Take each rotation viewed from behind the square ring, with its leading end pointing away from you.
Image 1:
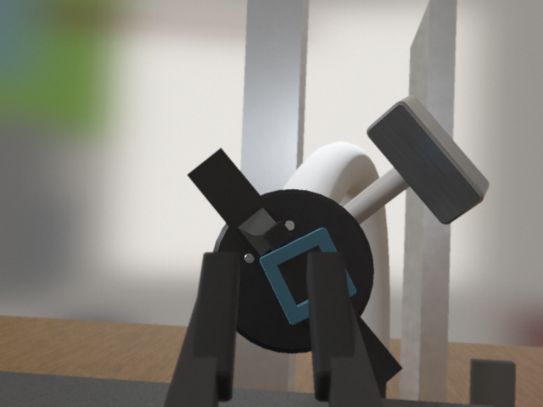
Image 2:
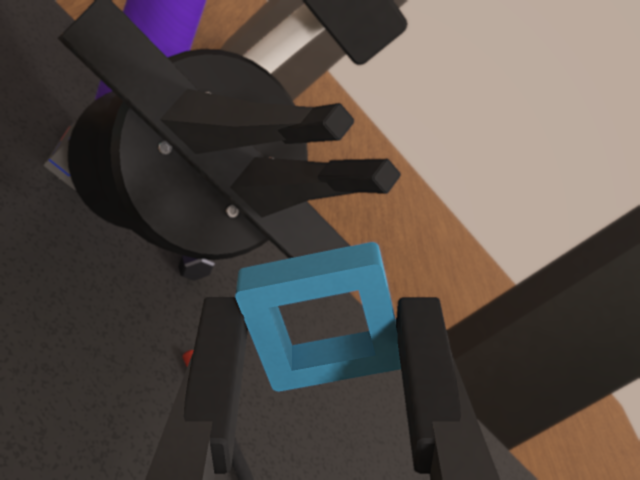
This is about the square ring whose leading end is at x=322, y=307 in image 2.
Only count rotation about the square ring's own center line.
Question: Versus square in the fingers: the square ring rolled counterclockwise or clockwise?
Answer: counterclockwise

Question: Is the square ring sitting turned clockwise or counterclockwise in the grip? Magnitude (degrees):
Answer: counterclockwise, 13 deg
